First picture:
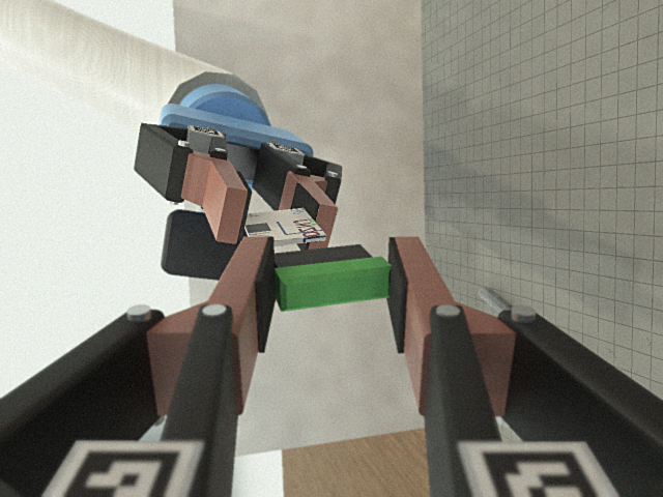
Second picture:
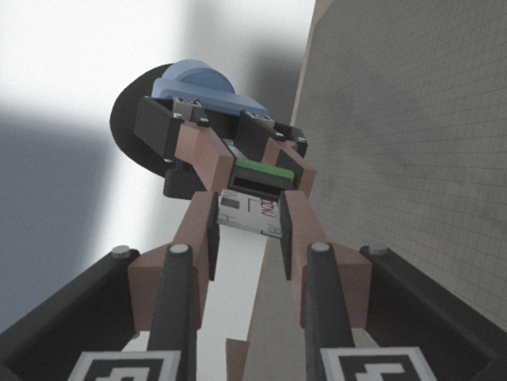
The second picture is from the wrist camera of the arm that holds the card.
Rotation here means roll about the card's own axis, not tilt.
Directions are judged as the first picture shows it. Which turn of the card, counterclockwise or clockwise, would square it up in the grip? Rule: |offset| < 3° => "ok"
clockwise

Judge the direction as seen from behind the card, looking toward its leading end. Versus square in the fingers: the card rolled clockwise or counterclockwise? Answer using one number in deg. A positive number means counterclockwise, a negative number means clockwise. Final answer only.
-16

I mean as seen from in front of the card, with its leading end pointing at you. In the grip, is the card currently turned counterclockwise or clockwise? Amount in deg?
counterclockwise, 16°
